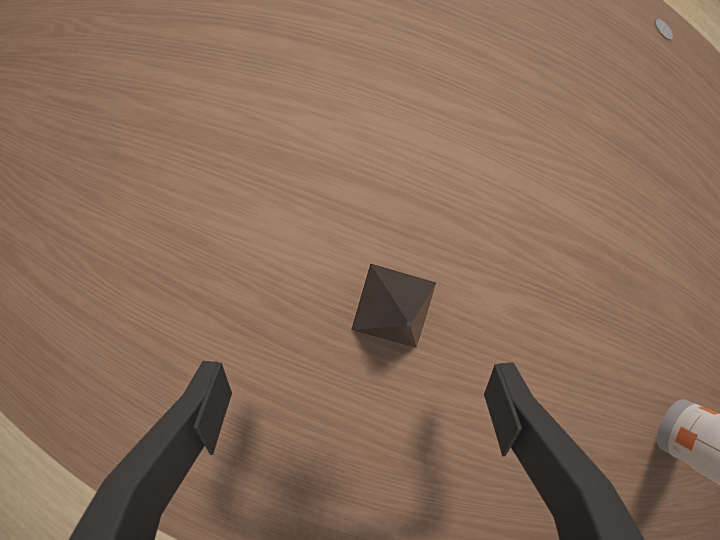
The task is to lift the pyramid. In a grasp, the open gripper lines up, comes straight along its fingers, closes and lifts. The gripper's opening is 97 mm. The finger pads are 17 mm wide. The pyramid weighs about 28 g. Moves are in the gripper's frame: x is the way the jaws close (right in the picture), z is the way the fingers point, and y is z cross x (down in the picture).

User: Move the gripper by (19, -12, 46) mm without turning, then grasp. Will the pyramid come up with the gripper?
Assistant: No
